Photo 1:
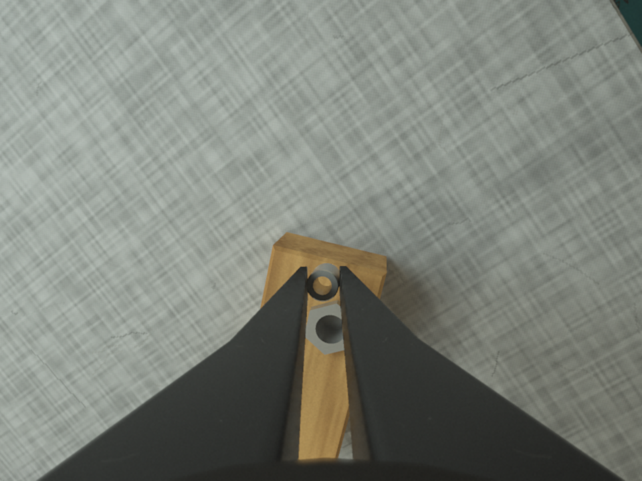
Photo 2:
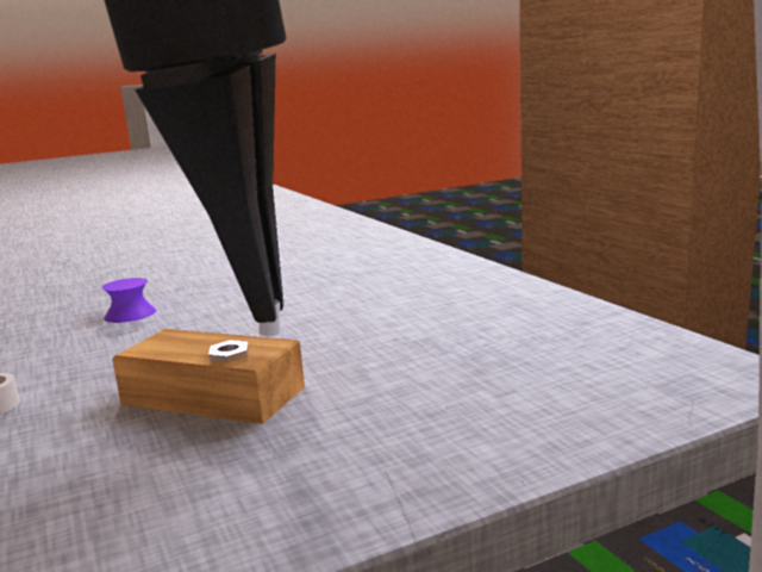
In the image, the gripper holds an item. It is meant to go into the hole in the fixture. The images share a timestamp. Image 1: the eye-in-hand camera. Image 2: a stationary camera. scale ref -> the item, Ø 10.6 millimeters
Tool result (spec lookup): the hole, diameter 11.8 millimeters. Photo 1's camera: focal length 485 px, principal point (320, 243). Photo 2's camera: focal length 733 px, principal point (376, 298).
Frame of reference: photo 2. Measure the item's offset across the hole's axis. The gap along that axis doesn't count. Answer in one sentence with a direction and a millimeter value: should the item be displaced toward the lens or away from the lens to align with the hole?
It should be displaced 8.1 mm away from the lens.

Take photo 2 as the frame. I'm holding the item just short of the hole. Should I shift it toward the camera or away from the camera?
I should shift it away from the camera.

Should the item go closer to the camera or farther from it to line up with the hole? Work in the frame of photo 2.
Farther

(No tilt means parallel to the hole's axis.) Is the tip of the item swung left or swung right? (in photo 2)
It's swung left.

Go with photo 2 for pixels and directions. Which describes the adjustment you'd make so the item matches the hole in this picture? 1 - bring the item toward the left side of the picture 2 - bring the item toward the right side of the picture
1
